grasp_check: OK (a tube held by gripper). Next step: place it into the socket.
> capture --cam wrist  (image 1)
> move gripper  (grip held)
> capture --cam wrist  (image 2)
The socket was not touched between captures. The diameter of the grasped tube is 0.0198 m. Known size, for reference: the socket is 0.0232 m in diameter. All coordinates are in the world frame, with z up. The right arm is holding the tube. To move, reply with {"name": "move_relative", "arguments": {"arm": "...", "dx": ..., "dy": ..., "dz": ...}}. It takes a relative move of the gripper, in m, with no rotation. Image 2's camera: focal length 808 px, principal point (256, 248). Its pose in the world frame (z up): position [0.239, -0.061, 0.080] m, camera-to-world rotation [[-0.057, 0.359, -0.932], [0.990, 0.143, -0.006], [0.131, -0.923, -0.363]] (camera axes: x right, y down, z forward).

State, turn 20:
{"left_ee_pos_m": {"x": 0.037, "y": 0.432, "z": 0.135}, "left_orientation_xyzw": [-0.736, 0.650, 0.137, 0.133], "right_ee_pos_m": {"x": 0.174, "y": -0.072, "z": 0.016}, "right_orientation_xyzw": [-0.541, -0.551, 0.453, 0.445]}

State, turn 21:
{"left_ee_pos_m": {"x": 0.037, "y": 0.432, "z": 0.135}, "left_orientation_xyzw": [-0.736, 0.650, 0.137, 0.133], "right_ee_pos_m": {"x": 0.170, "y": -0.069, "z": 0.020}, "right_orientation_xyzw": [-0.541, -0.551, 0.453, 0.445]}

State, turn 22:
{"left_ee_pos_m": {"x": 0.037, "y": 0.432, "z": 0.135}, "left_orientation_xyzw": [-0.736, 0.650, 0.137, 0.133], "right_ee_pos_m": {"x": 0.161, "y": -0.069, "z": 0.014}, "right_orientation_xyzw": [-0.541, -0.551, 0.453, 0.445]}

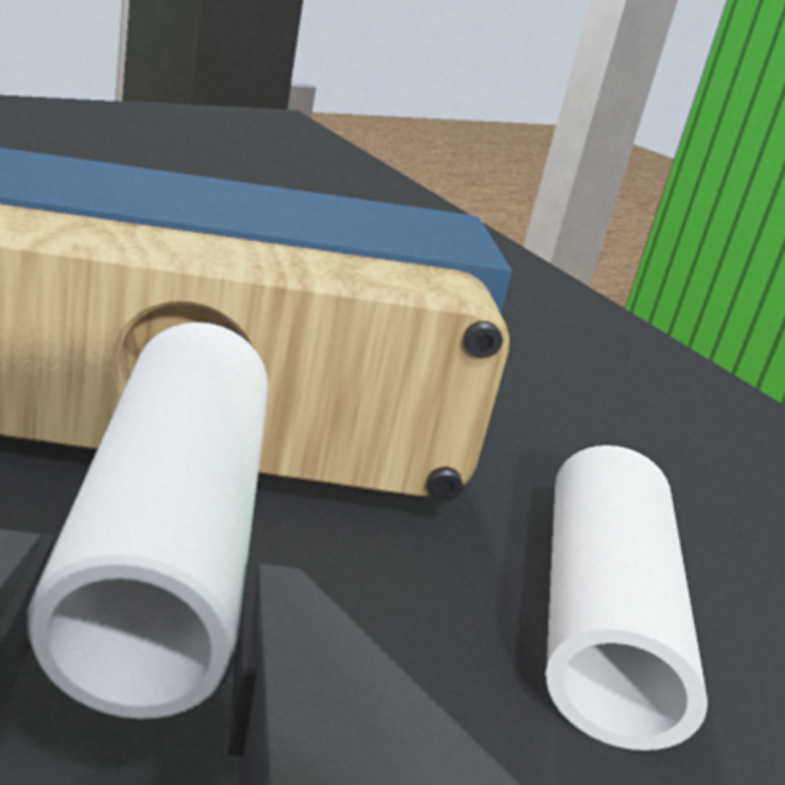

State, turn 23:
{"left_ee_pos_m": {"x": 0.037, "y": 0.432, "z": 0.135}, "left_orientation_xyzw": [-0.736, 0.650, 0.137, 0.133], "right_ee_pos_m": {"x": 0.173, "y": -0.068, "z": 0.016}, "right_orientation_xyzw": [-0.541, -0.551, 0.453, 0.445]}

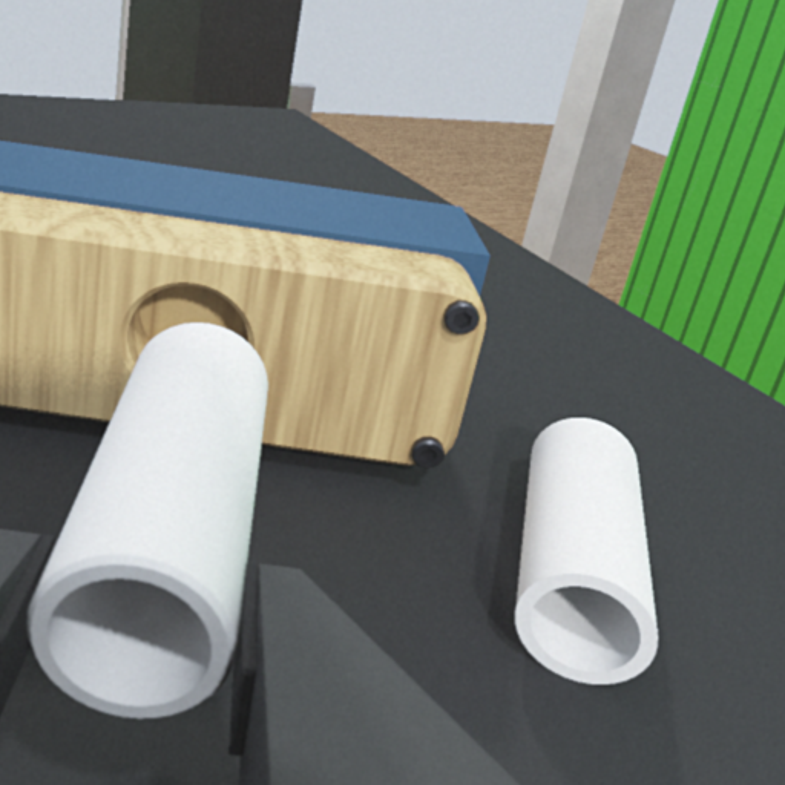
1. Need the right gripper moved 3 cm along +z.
{"name": "move_relative", "arguments": {"arm": "right", "dx": 0.000, "dy": 0.000, "dz": 0.030}}
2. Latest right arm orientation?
[-0.541, -0.551, 0.453, 0.445]
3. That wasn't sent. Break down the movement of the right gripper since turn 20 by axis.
{"x": -0.001, "y": 0.004, "z": 0.000}
